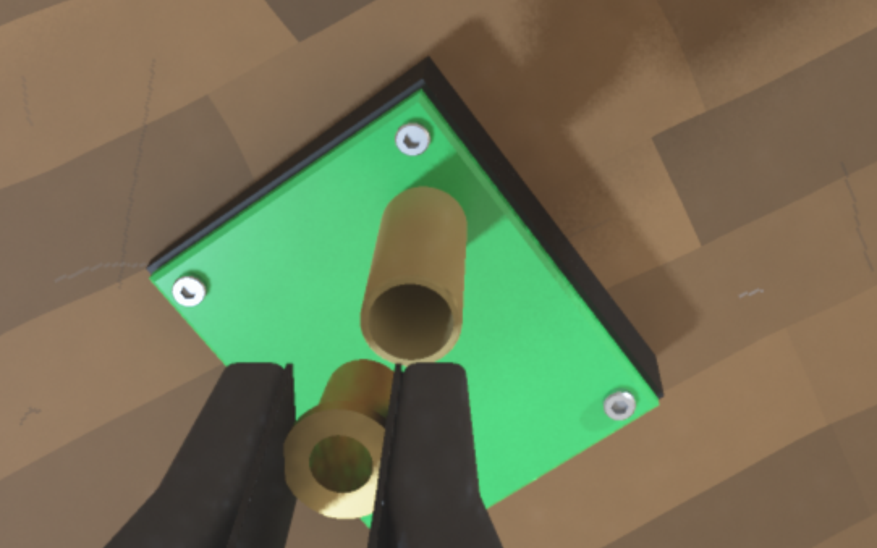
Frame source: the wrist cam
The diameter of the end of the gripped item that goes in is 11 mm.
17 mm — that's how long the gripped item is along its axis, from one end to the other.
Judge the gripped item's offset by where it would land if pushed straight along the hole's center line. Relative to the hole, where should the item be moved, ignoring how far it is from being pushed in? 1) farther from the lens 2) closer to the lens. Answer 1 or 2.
2
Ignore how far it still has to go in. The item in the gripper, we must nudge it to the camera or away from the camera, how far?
To the camera, 4.6 mm.
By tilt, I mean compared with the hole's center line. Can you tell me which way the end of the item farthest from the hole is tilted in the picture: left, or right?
Left
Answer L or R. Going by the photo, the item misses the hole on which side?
L
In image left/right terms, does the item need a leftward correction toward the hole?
No
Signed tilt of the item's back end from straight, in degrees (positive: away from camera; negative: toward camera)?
-2.9°
